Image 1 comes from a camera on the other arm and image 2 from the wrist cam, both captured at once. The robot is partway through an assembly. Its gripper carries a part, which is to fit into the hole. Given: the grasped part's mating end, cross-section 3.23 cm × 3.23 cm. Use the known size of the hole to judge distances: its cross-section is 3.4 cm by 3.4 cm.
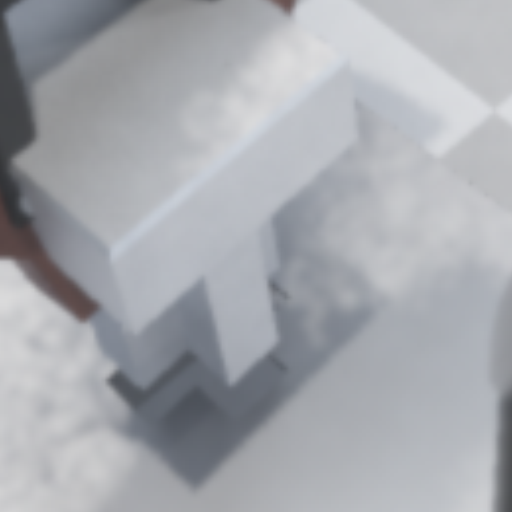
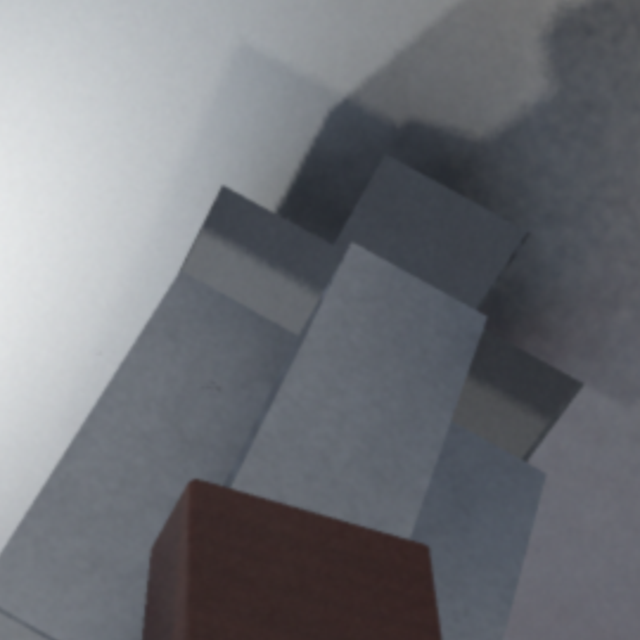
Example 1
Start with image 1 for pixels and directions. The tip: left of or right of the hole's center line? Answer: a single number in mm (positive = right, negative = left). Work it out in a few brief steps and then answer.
Tip at (192, 311), hole at (198, 338)
Gap along the axis ≈ 9.8 mm
Pushed straight in, it lands at (199, 338)
Its miss has a component of 0.8 px right
Scale that way ≈ 5.62 px/mm
Offset = 0.8 / 5.62 = 0.1 mm
So: 0.1
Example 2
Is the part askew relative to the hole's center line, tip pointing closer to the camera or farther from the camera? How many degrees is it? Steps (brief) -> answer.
If it were straight, the part would be seen about 31° from end-on
It's seen about 31° from end-on
Its tail end leans 31 - 31 = 0°
So: 0°
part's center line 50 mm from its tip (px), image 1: (149, 145)
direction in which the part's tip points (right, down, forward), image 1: [0.03, 0.67, 0.74]
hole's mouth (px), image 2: (370, 335)
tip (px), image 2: (337, 408)
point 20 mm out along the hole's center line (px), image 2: (302, 493)
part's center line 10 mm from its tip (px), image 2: (301, 491)
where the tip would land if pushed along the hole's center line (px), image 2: (369, 336)
